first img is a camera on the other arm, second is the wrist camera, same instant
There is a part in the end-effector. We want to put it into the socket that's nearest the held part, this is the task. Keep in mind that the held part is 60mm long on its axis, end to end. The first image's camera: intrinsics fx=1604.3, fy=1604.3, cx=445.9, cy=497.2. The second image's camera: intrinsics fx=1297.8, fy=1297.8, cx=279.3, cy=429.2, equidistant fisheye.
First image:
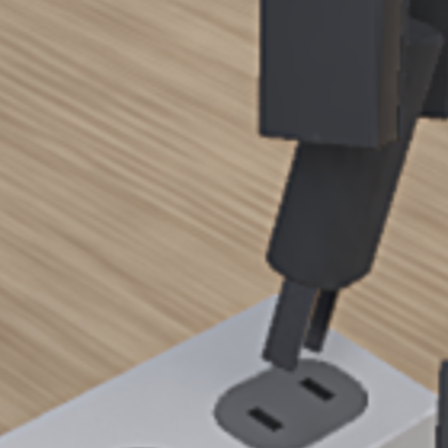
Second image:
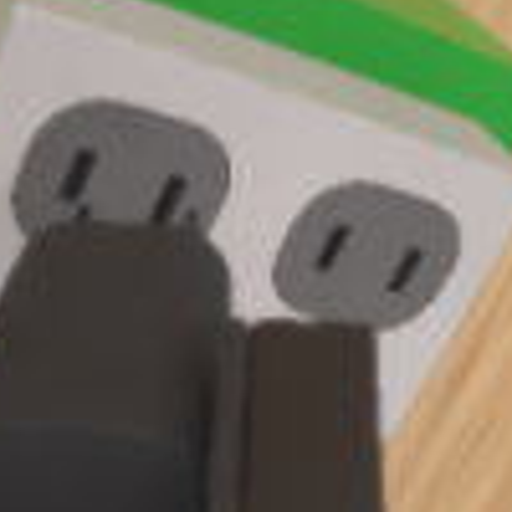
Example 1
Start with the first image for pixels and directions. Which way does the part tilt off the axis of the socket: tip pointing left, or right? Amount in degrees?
16° left
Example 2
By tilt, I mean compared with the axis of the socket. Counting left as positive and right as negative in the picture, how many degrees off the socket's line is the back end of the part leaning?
-16°
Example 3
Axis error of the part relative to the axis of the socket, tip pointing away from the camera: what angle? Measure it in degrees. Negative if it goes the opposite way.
-15
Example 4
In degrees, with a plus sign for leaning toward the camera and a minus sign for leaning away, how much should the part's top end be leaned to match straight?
+15°
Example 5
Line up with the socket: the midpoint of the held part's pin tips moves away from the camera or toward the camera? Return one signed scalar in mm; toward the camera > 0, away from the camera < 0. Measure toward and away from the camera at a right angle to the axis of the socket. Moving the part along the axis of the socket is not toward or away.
0
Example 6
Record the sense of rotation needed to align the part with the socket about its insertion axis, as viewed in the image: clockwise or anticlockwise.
clockwise
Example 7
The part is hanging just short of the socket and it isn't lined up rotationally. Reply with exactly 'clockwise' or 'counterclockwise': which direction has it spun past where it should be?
counterclockwise
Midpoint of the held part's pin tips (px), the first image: (291, 356)
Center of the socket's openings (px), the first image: (291, 404)
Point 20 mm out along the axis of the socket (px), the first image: (290, 313)
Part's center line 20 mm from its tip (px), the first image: (322, 252)
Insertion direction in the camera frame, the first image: [-0.05, 0.74, 0.67]
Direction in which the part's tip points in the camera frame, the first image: [-0.31, 0.86, 0.41]
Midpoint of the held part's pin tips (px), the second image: (140, 229)
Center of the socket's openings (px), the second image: (123, 189)
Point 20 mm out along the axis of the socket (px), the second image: (162, 269)
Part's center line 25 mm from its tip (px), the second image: (113, 317)
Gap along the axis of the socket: 11 mm
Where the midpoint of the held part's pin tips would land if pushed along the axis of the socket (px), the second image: (120, 189)
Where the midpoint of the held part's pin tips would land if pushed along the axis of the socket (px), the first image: (292, 403)
